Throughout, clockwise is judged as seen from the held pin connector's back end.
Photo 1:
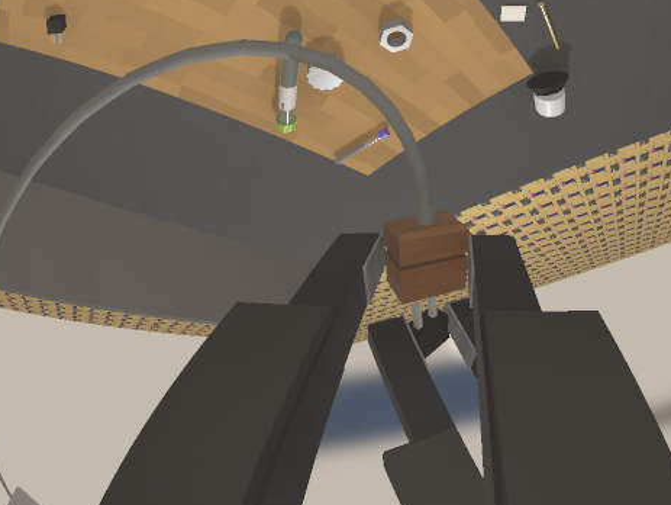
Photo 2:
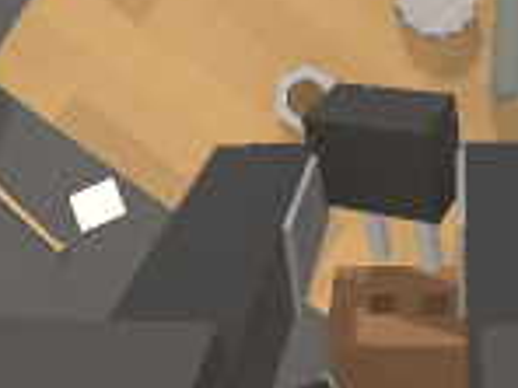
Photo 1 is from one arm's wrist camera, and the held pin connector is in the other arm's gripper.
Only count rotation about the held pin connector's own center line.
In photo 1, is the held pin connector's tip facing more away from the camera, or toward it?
Toward
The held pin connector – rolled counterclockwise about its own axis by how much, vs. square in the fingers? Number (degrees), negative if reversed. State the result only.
-22
